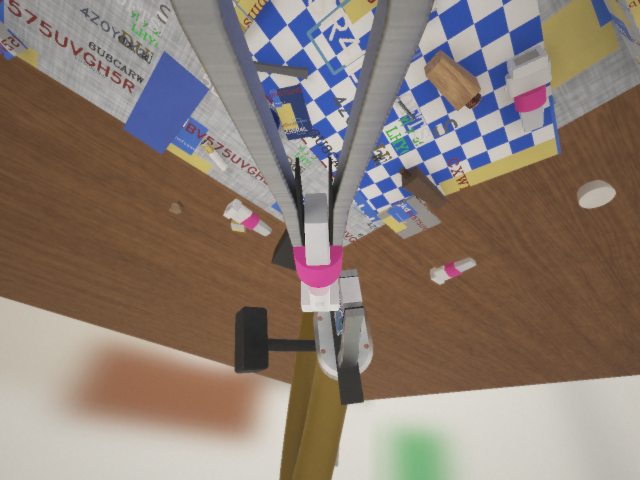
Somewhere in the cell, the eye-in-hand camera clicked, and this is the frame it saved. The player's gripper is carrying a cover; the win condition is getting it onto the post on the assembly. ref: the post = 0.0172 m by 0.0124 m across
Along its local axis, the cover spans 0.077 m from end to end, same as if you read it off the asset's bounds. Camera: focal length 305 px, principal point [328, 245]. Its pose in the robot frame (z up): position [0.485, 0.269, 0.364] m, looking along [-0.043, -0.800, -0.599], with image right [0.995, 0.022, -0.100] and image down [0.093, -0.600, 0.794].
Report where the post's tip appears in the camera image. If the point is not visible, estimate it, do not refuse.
[350, 289]
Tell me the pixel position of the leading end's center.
[320, 291]
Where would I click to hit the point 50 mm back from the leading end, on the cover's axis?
[317, 245]
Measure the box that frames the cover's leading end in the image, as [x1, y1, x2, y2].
[301, 271, 339, 312]
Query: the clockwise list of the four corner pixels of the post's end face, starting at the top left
[339, 278], [358, 276], [362, 301], [343, 303]
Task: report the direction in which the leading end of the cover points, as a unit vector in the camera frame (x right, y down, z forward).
[0.00, 0.57, 0.82]
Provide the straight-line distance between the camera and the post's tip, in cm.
20.1 cm
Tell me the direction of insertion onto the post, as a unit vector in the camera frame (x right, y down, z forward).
[0.00, 0.46, 0.89]
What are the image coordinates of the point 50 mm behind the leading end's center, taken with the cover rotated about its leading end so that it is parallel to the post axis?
[318, 257]
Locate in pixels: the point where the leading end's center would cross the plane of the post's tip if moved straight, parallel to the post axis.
[320, 294]
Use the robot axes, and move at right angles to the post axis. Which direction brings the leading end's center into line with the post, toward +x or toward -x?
+x
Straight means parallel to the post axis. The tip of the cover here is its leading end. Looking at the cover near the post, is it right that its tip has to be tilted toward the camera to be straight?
No
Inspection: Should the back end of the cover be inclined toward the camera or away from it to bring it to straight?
The back end should be inclined 8° toward the camera.
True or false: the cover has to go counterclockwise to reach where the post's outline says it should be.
True.
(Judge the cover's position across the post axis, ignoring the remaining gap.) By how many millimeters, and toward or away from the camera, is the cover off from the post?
5.1 mm toward the camera.
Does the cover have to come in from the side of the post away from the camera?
No
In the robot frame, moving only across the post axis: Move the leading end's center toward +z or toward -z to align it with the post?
-z
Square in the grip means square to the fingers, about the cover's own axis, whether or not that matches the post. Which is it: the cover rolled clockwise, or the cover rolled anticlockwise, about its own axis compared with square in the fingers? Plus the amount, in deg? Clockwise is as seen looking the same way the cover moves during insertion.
0°
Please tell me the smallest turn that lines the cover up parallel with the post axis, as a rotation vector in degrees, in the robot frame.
[8, 0, -1]
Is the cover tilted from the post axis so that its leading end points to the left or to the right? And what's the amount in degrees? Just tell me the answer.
Right, 1°
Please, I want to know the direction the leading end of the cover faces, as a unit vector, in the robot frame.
[0.02, -1.00, -0.03]
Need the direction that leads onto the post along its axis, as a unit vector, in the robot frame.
[0.00, -0.99, -0.17]
